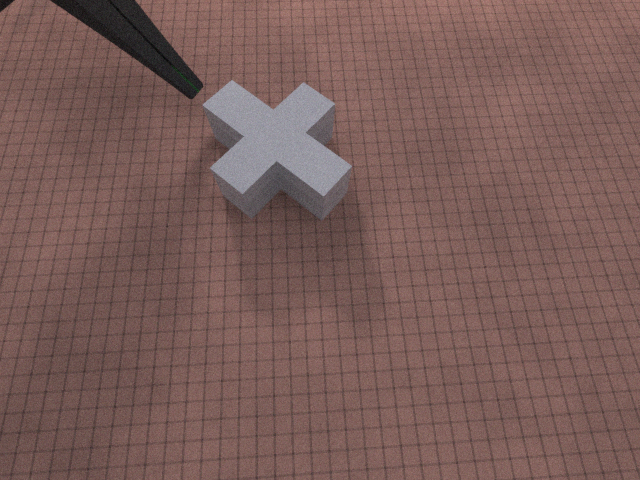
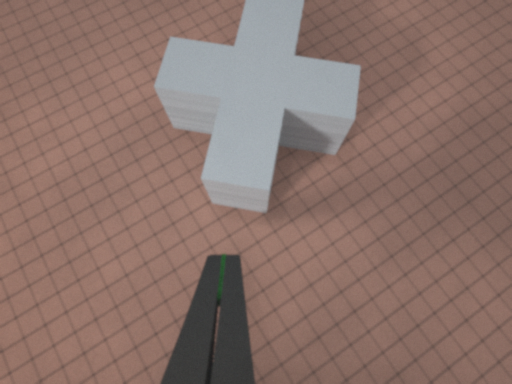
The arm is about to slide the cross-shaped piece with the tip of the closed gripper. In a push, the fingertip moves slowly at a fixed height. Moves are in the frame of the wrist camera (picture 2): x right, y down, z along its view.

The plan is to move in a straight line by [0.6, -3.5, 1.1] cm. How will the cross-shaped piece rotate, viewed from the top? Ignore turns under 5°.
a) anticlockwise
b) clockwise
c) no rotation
c

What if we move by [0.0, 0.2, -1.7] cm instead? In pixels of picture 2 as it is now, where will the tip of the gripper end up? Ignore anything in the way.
[219, 272]

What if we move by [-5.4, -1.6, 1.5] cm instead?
[106, 215]
